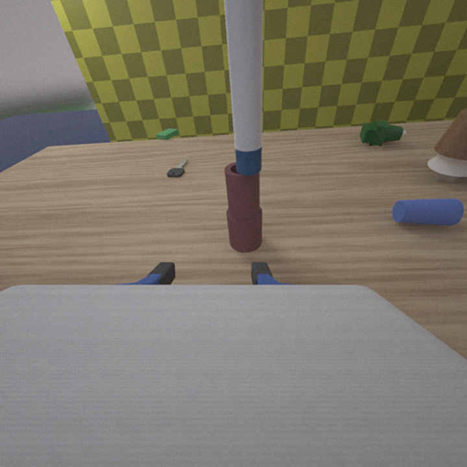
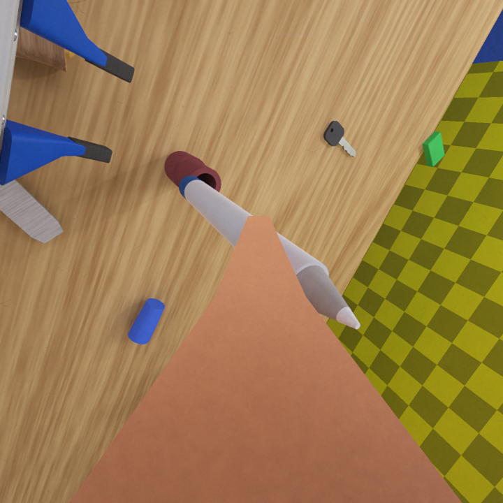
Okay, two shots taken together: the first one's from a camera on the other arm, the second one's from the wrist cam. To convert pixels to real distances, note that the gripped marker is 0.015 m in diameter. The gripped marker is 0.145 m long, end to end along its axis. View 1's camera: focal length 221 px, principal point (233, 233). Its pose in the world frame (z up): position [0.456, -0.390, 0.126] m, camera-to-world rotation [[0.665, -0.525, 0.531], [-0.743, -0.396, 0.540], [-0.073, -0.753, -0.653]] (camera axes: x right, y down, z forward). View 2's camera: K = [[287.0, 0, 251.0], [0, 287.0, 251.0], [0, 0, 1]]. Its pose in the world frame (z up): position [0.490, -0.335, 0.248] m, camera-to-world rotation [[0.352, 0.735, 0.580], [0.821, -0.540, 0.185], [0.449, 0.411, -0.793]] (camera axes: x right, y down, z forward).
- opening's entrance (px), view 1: (242, 168)
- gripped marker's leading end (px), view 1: (249, 170)
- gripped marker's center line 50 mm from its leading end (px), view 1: (245, 66)
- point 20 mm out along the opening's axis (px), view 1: (240, 136)
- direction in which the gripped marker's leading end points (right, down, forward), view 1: [0.08, 0.75, 0.66]
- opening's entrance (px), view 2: (205, 184)
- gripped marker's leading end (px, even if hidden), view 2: (190, 187)
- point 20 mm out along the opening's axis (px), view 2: (215, 192)
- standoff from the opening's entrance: 3 mm
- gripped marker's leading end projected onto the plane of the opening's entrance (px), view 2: (188, 186)
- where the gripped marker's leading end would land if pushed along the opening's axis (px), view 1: (249, 175)
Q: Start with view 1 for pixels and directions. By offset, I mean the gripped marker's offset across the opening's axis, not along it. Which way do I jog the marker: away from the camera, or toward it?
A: away
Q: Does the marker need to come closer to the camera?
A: No.
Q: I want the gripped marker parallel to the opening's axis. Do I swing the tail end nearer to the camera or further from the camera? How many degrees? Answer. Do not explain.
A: further, 1°
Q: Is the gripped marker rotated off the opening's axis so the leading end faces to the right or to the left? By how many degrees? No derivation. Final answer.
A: 0°
